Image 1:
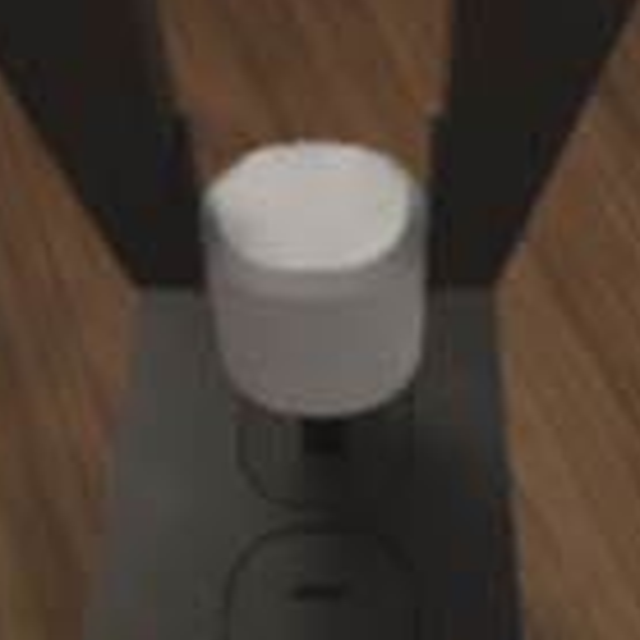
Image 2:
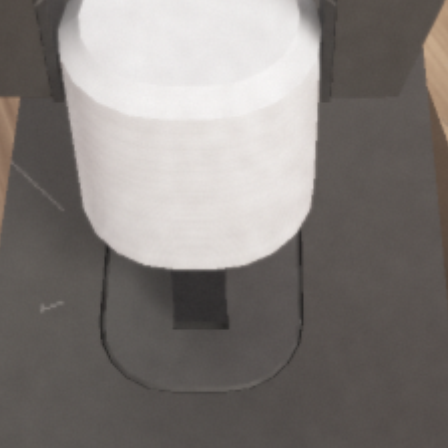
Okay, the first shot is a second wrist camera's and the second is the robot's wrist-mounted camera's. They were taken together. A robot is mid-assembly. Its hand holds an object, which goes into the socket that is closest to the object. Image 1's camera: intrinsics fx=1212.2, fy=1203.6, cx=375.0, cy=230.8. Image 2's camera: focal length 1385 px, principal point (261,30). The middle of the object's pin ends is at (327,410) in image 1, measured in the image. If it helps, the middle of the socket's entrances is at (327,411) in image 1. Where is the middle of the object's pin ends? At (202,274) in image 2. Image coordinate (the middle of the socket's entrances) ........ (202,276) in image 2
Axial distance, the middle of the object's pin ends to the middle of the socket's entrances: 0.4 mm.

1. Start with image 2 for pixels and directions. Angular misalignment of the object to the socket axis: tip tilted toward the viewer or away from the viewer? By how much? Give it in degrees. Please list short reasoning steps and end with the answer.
Tip at (202,274)
30 mm back along its center line: (194,125)
If it were straight, that would be at (193,133)
The difference has a component of 8.3 px away from the viewer
At about 7.41 px/mm, that's 8.3 / 7.41 = 1.1 mm
Its tail end leans asin(1.1 / 30) = 2° that way, so its tip points toward the viewer
Answer: Toward, 2°

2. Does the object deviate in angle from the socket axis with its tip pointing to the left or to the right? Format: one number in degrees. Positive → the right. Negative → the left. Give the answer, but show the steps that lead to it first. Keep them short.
Tip at (202,274)
30 mm back along its center line: (194,125)
If it were straight, that would be at (193,133)
The difference has a component of 1.7 px to the right
At about 9.17 px/mm, that's 1.7 / 9.17 = 0.2 mm
Its tail end leans asin(0.2 / 30) = 0° that way
Answer: 0

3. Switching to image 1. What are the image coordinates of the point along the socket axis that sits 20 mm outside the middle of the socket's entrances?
(322,333)

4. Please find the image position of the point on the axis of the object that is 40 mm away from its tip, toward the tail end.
(315,246)

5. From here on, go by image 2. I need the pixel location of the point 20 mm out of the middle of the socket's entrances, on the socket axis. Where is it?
(197,187)

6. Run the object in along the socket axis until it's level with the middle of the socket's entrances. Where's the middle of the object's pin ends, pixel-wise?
(202,276)

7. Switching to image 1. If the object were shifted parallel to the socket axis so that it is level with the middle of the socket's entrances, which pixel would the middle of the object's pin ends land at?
(327,412)

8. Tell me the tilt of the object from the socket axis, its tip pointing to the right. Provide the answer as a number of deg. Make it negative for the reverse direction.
0
